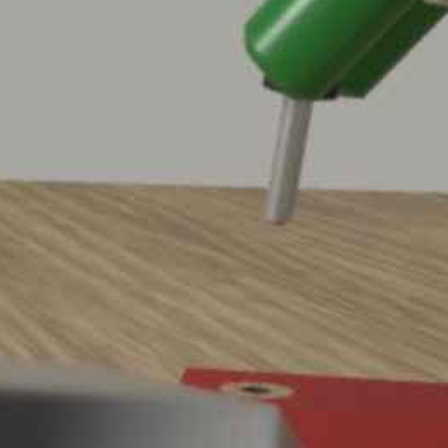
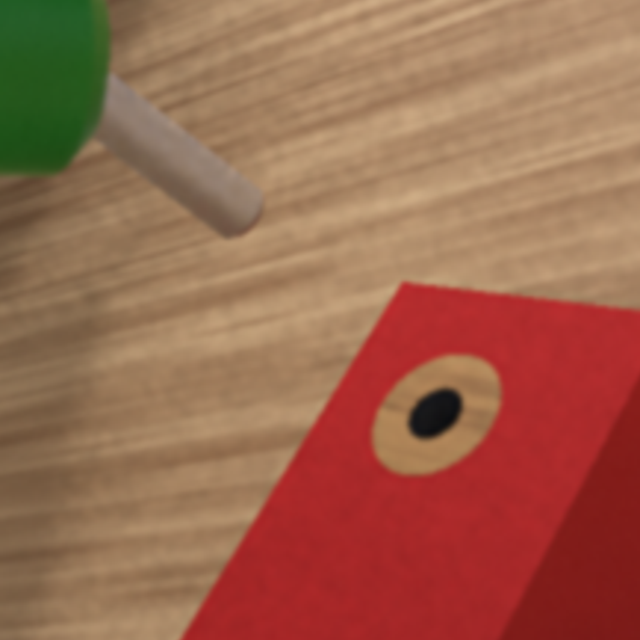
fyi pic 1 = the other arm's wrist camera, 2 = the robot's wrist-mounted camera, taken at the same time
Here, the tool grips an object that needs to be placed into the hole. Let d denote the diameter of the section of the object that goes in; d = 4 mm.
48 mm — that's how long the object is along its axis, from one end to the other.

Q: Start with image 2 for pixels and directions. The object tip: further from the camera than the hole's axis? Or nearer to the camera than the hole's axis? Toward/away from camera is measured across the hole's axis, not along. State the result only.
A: nearer
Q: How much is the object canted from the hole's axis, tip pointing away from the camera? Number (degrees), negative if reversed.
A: -5
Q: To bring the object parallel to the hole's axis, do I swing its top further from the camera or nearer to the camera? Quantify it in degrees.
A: 5 deg nearer
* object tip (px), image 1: (277, 222)
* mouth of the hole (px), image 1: (256, 390)
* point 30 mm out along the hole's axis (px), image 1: (268, 172)
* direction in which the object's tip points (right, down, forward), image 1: [-0.17, 0.89, 0.43]
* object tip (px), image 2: (248, 219)
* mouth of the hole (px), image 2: (435, 413)
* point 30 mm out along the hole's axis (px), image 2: (185, 131)
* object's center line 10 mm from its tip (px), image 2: (134, 131)
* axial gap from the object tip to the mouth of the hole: 23.2 mm
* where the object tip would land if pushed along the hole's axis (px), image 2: (440, 435)
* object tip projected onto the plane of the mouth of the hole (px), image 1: (268, 389)
